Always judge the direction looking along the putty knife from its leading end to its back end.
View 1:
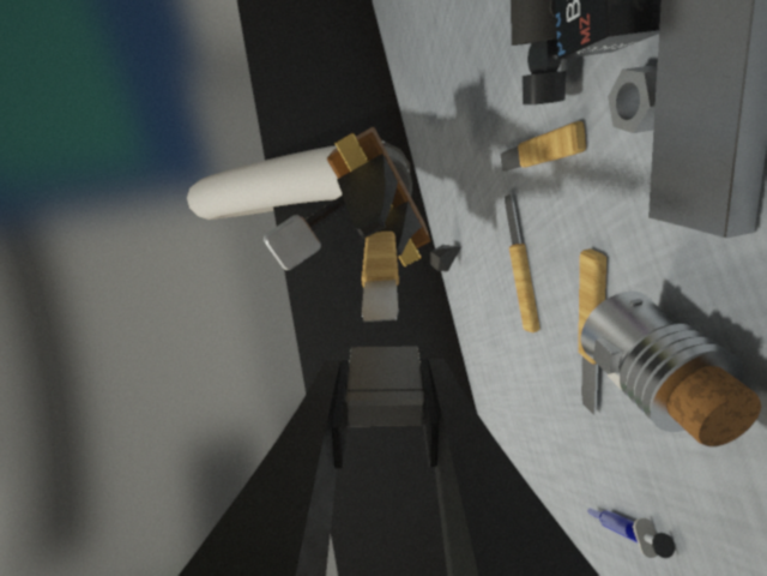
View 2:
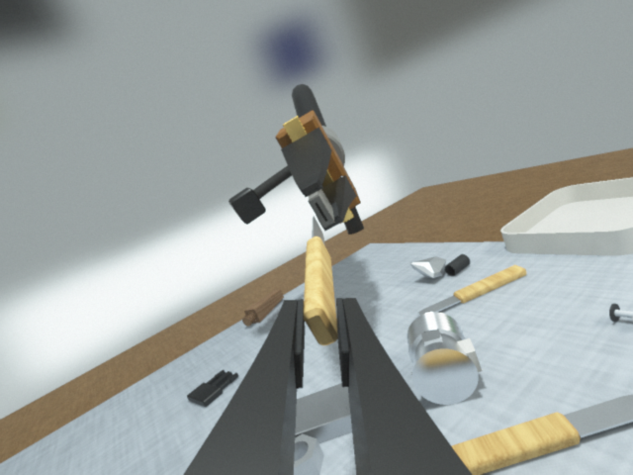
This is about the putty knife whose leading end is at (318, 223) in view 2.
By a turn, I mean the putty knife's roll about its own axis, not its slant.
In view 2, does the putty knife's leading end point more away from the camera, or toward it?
Away

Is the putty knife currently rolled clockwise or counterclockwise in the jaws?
Clockwise

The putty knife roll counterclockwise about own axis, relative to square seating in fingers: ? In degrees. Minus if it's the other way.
-24.5
